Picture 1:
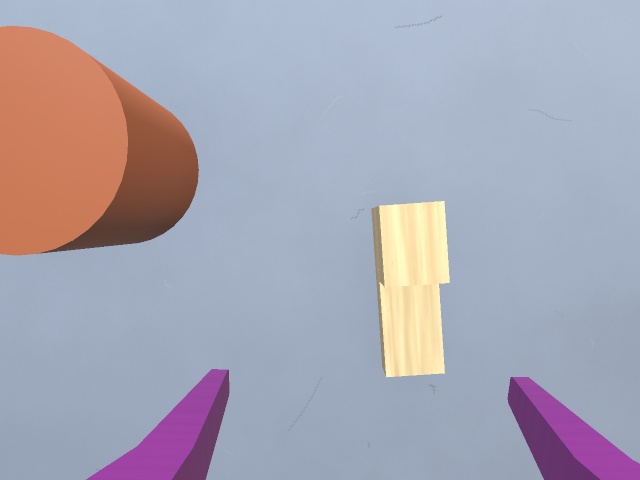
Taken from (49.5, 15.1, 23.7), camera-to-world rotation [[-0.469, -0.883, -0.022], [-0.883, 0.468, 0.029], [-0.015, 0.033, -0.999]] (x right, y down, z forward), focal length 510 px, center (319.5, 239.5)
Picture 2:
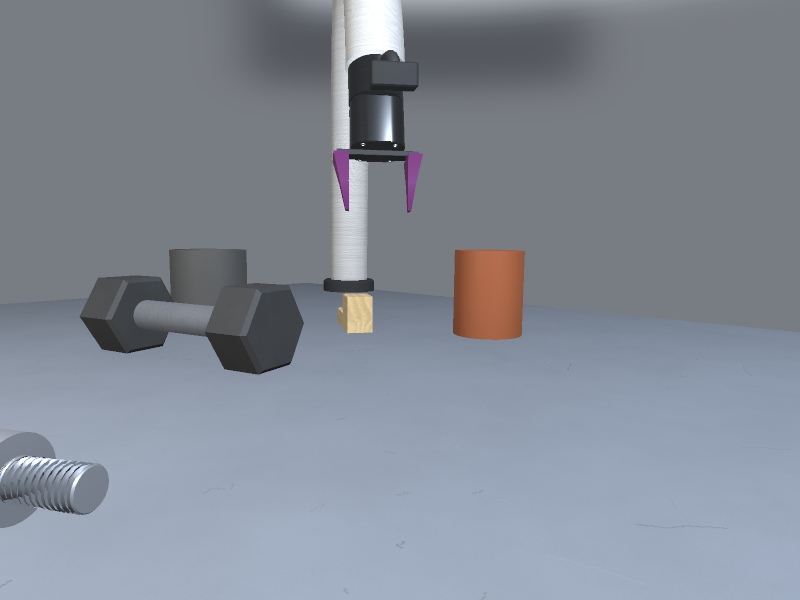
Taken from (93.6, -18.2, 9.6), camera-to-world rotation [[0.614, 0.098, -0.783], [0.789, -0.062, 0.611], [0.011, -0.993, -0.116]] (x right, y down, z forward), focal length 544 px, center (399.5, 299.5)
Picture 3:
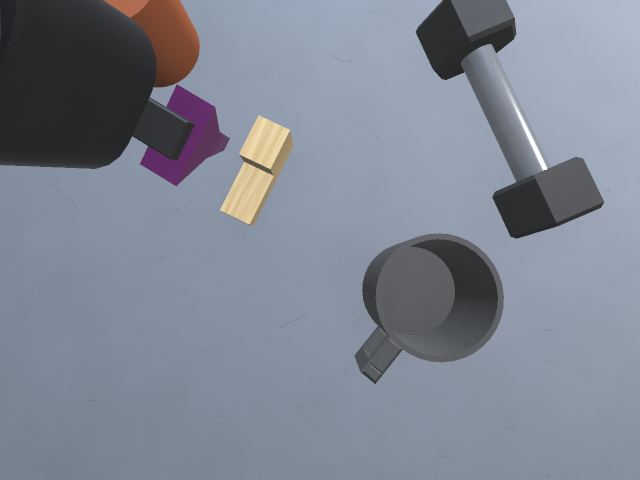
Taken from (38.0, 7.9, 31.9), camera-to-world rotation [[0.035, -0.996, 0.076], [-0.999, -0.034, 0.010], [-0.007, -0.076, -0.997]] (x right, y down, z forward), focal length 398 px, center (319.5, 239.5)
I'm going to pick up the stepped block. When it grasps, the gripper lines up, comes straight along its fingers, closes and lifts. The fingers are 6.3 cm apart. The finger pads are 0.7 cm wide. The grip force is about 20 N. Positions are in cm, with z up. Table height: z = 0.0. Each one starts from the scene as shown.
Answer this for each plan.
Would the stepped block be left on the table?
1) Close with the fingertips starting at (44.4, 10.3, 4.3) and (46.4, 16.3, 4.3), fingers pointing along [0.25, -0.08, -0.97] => Yes.
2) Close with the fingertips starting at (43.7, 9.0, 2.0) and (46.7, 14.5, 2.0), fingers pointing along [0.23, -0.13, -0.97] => No.
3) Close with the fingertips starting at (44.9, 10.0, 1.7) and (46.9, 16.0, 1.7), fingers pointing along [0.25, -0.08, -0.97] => No.
